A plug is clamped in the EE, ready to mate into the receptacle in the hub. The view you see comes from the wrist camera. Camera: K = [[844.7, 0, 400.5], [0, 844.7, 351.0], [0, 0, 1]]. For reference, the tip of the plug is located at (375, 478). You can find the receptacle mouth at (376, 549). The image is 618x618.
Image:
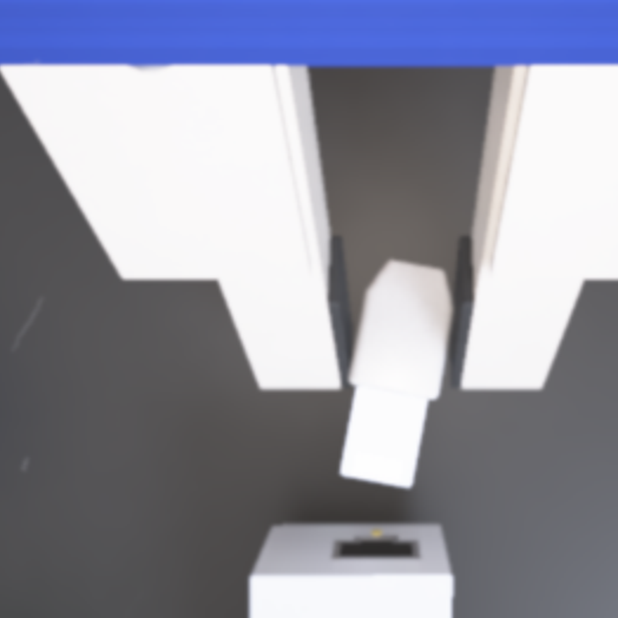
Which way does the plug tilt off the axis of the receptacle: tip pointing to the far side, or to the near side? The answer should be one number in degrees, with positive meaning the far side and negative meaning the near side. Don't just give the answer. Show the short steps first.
If it were straight, the plug would be seen about 76° from end-on
It's seen about 84° from end-on
Its tail end leans 84 - 76 = 8° to the far side, so its tip points to the near side
Final answer: -8
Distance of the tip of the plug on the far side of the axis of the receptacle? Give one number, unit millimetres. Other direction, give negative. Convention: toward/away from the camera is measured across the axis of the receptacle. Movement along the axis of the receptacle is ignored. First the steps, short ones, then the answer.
Tip at (375, 478), receptacle at (376, 549)
Gap along the axis ≈ 11.2 mm
Pushed straight in, it lands at (376, 543)
Its miss has a component of 6.1 px to the far side
Scale that way ≈ 1.97 px/mm
Offset = 6.1 / 1.97 = 3.1 mm
Final answer: 3.1
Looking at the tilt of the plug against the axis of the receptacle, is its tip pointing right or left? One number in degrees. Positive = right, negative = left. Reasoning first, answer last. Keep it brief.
Tip at (375, 478)
30 mm back along its center line: (408, 304)
If it were straight, that would be at (375, 300)
The difference has a component of 34.0 px right
At about 5.96 px/mm, that's 34.0 / 5.96 = 5.7 mm
Its tail end leans asin(5.7 / 30) = 11° that way, so its tip points left
Final answer: -11
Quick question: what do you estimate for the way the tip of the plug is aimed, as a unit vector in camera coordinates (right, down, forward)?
[-0.18, 0.98, -0.06]
